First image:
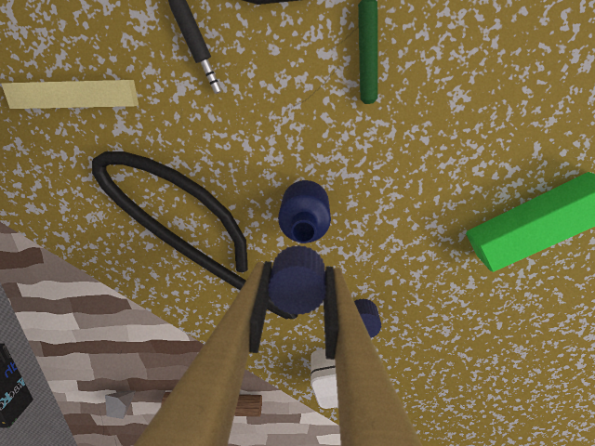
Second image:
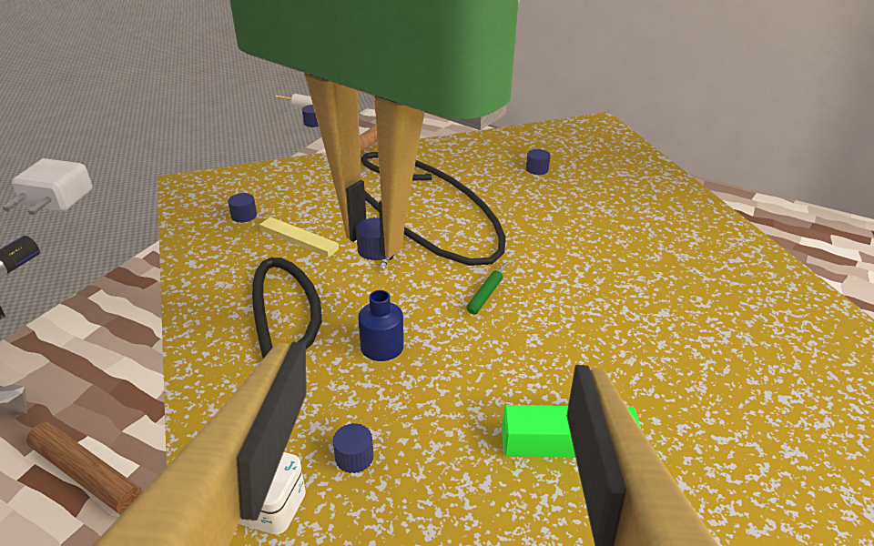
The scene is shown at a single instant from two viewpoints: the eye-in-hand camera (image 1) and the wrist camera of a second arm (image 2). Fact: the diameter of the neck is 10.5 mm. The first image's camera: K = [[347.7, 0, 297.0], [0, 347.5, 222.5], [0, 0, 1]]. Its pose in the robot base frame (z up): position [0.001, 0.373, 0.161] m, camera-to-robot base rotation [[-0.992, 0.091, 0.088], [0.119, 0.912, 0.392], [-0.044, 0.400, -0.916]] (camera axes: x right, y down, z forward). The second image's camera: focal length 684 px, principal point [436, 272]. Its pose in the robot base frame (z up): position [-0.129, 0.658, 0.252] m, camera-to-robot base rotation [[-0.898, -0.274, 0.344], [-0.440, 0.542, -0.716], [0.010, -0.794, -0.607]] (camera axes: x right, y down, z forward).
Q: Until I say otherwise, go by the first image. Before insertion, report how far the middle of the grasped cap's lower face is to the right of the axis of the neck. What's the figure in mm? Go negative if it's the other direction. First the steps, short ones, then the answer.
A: Leading end at [298, 268], neck at [303, 232]
Gap along the axis ≈ 28.2 mm
Pushed straight on, it lands at [301, 232]
Its miss has a component of 1.9 px to the left
Scale that way ≈ 2.48 px/mm
Offset = 1.9 / 2.48 = 0.8 mm
=> -0.8
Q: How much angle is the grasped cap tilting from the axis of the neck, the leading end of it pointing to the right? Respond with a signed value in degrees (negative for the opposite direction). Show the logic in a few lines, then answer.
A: Leading end at [298, 268]
10 mm back along its center line: [297, 285]
If it were straight, that would be at [297, 285]
The difference has a component of 0.0 px to the left
At about 3.3 px/mm, that's 0.0 / 3.3 = 0.0 mm
Its tail end leans asin(0.0 / 10) = 0° that way
=> 0
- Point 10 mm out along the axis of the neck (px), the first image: [302, 243]
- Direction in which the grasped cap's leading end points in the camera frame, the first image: [0.04, -0.40, 0.92]
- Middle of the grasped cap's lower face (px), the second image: [375, 249]
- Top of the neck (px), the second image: [379, 296]
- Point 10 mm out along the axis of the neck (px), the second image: [378, 280]
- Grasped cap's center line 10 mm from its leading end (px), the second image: [374, 232]
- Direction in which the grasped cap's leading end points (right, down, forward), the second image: [-0.01, 0.79, 0.61]
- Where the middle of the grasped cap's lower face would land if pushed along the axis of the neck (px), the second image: [378, 295]
